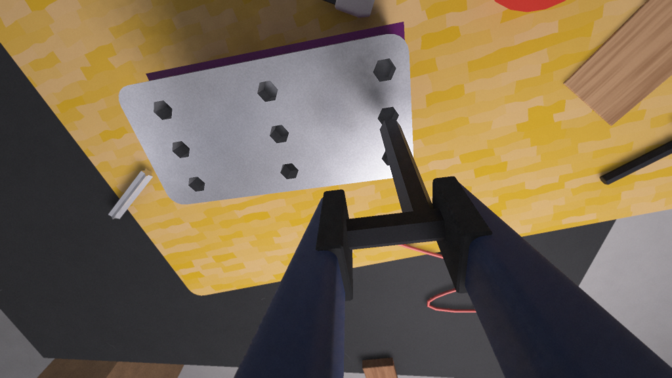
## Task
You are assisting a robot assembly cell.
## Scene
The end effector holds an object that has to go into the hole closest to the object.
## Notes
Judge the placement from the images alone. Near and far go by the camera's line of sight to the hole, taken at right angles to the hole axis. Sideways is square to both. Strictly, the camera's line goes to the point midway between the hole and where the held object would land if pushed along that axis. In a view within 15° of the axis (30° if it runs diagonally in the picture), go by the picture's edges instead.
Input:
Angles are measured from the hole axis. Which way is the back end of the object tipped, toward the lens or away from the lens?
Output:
Away from the lens
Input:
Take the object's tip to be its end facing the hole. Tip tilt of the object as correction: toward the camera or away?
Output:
As correction, the tip should be tilted 11° away from the camera.
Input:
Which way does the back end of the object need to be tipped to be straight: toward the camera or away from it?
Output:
The back end needs to be tipped toward the camera.
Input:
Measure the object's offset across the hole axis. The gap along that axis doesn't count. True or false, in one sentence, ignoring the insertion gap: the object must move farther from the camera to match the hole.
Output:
False, it must not move farther from the camera.
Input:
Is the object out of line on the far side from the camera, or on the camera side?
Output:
On the far side from the camera, 2 mm.
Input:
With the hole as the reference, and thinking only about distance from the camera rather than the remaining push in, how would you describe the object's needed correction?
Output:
Closer to the camera
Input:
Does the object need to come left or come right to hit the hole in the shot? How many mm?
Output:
Right, 1 mm
